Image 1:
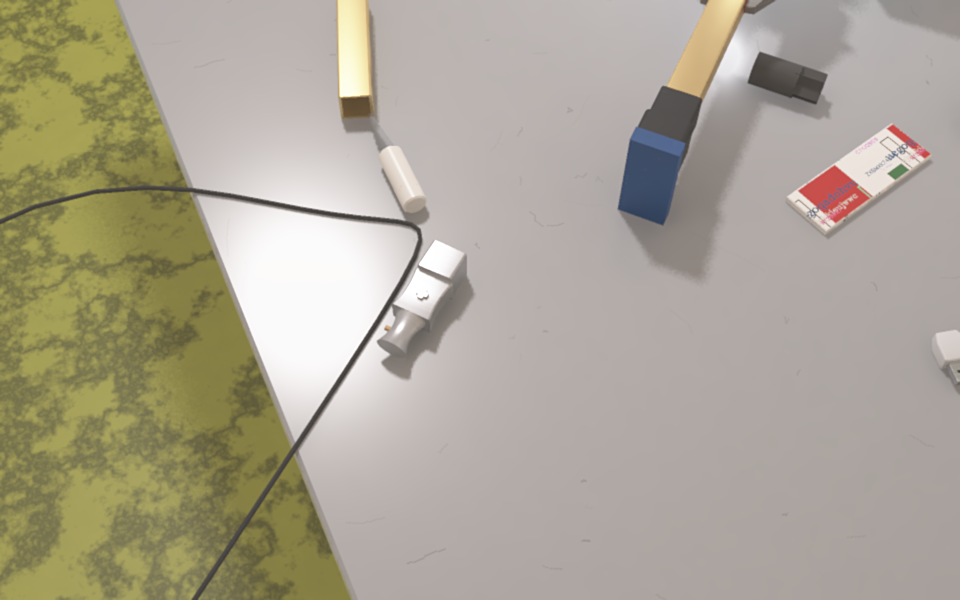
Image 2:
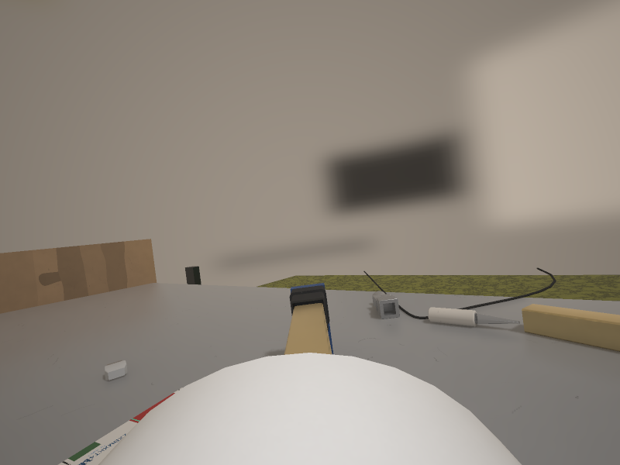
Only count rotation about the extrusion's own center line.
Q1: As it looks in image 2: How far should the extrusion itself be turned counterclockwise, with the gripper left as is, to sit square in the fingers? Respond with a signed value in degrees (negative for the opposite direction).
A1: -7
